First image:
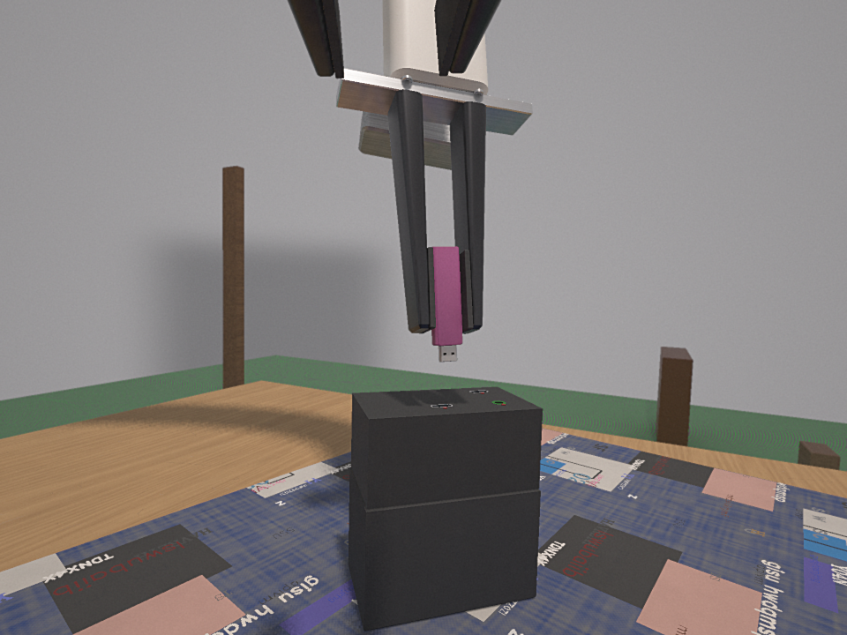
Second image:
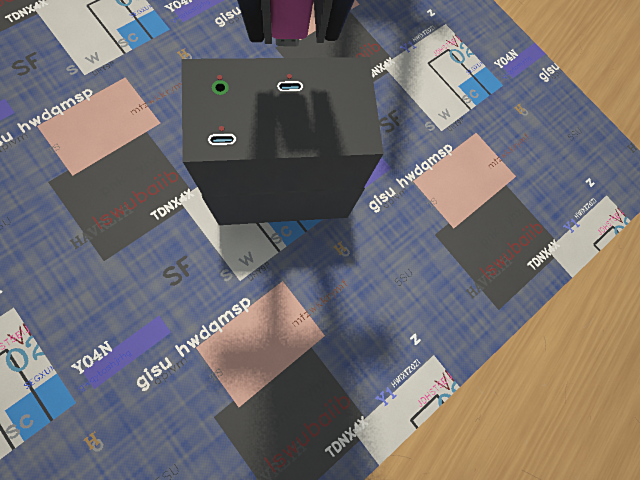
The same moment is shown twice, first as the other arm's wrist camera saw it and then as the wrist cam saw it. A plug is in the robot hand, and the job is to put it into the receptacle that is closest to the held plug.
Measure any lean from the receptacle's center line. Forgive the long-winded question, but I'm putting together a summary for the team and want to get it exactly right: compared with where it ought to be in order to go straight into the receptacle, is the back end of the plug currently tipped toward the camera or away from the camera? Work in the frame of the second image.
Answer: Toward
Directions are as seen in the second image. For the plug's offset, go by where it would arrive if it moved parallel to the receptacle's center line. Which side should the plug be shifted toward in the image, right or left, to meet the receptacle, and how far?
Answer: Right, 2 mm
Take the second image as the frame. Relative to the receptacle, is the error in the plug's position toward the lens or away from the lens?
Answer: Away from the lens
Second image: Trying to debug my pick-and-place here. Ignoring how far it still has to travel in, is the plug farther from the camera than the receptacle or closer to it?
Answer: Farther
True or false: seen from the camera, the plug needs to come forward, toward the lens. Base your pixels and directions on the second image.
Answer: True
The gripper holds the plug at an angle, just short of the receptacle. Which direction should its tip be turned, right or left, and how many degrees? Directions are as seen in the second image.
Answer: Right, 3 degrees
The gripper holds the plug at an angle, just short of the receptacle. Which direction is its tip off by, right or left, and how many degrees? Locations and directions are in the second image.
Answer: Left, 3 degrees
